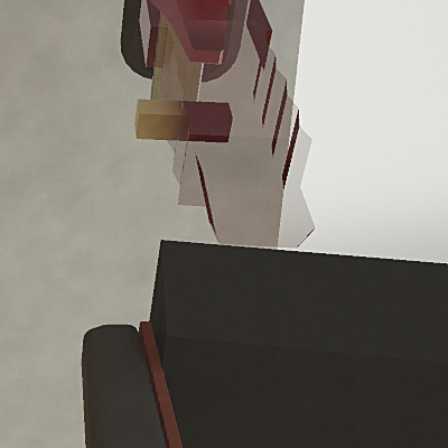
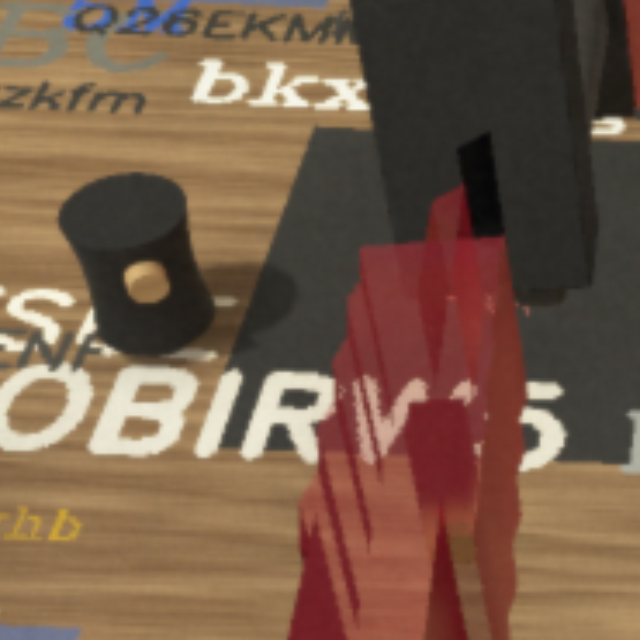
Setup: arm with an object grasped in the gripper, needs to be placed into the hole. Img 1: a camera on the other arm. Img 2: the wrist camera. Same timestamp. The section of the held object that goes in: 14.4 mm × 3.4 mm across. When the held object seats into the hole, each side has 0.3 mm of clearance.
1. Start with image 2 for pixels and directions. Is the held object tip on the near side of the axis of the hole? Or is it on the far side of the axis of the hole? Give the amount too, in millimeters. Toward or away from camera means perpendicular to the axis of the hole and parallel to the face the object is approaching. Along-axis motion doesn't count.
Near side, 2 mm

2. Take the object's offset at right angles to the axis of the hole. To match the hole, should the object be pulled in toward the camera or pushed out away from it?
Pushed out

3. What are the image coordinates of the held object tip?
[457, 244]

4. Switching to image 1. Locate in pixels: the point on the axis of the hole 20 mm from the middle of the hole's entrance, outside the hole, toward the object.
[239, 226]

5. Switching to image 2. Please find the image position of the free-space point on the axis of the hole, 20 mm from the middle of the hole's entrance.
[460, 275]

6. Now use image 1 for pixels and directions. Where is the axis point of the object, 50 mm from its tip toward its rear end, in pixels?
[213, 70]

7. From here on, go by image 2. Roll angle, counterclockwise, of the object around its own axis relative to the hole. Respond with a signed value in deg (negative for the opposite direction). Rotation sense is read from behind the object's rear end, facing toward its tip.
0

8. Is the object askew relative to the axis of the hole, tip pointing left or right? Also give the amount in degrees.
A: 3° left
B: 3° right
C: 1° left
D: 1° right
A

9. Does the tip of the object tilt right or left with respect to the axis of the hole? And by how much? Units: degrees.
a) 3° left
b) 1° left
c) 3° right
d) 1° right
a

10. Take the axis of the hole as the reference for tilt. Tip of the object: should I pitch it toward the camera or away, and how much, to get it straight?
Away, 2°

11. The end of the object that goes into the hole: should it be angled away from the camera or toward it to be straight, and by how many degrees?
Away from the camera, 2°

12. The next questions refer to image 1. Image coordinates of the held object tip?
[260, 237]

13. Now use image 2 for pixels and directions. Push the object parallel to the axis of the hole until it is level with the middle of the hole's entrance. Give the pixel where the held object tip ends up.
[477, 173]

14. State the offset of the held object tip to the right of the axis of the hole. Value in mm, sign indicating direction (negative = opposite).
-1

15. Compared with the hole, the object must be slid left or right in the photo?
Right

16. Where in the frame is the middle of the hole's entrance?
[481, 193]

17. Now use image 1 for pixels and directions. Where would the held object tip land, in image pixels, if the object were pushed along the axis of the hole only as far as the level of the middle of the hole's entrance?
[280, 323]

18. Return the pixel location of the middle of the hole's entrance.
[258, 320]
